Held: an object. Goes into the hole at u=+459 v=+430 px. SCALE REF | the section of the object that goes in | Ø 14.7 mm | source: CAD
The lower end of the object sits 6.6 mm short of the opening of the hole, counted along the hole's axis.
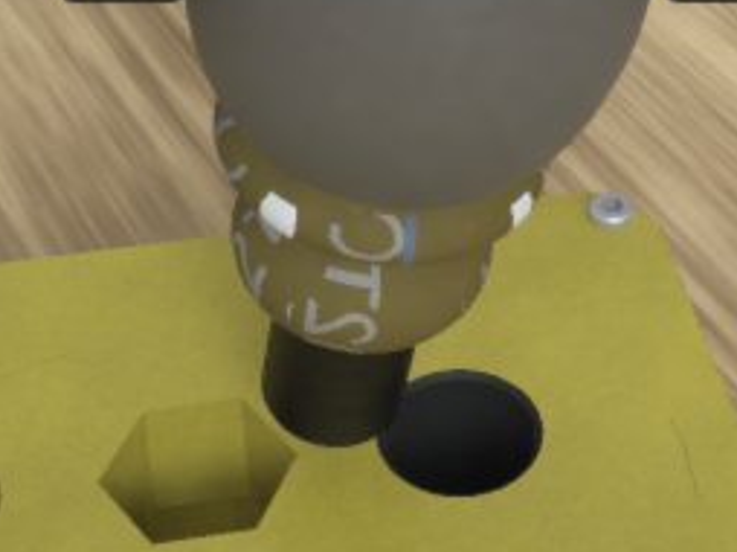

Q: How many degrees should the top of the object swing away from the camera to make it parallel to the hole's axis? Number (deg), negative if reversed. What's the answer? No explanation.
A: 3.6
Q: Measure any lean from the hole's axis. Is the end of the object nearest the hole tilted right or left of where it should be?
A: left
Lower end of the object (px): x=331, y=392
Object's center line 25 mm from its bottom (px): x=365, y=220
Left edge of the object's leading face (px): x=263, y=387
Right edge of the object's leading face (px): x=398, y=397
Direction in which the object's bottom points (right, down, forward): [-0.17, 0.79, 0.59]
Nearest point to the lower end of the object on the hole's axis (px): x=459, y=386
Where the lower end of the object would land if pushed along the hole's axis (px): x=333, y=437
